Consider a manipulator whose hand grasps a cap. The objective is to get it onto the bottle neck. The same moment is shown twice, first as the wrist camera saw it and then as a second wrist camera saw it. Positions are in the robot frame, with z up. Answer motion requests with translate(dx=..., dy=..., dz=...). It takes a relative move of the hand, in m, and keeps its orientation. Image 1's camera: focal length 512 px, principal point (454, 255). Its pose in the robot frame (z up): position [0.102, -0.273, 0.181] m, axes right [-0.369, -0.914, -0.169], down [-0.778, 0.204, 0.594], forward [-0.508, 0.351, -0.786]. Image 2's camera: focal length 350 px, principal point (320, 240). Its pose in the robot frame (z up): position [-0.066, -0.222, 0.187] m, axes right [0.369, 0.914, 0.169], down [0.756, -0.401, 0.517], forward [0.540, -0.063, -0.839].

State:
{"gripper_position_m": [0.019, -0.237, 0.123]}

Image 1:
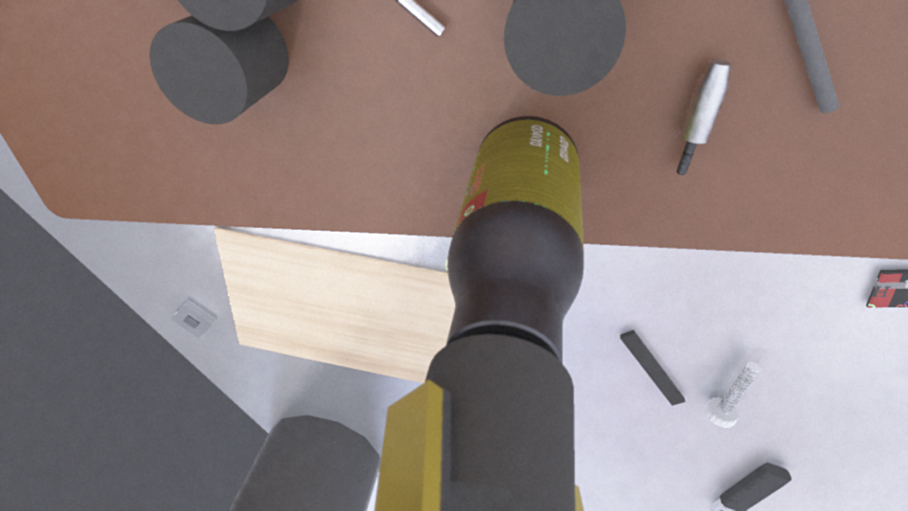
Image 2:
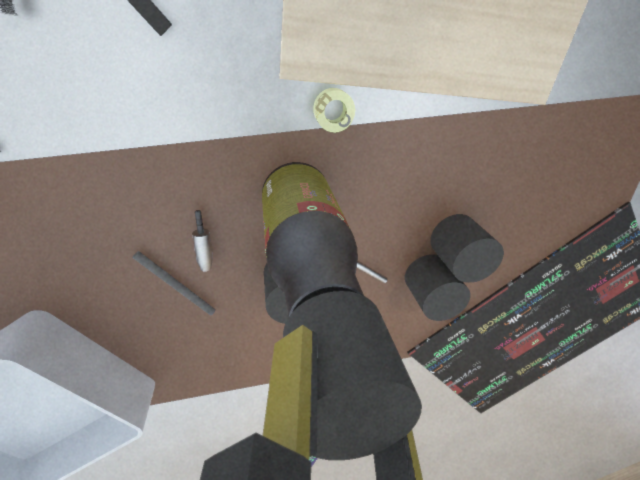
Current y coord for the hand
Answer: -0.237 m
